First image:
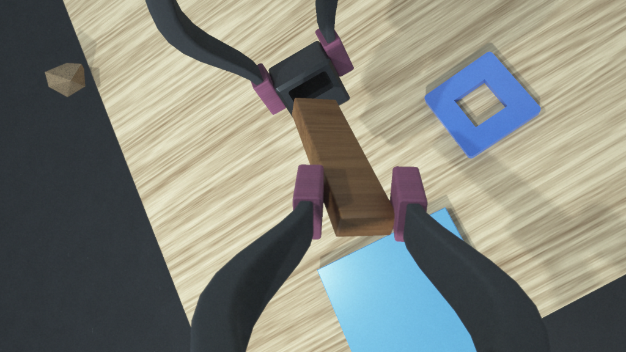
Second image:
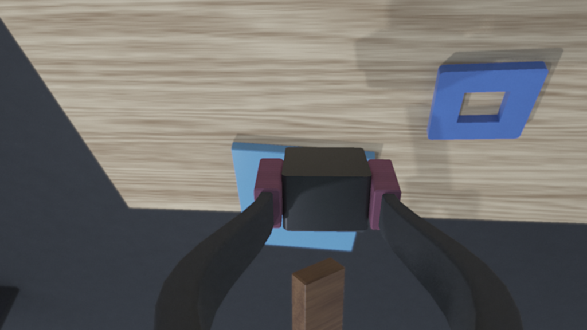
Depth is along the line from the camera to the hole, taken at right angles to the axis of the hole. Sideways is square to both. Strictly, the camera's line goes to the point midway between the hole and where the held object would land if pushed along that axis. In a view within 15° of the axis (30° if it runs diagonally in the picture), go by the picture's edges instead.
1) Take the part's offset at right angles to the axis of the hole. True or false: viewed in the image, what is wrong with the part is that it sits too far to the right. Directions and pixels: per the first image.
False
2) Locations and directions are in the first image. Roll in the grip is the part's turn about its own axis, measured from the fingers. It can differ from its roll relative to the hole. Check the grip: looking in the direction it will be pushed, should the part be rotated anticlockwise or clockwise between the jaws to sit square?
It should be rotated anticlockwise between the jaws.
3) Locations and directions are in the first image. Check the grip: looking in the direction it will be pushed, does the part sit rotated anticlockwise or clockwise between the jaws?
It sits rotated clockwise between the jaws.
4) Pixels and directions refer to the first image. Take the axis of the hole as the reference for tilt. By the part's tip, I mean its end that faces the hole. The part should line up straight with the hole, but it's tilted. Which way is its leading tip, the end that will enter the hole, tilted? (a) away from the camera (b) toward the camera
a
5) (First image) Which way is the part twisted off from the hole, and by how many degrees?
Clockwise, 37°
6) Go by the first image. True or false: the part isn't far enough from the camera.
True
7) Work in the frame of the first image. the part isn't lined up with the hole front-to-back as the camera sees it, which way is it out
forward, toward the camera
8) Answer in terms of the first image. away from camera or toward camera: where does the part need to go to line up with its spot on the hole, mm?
away from camera, 3.4 mm
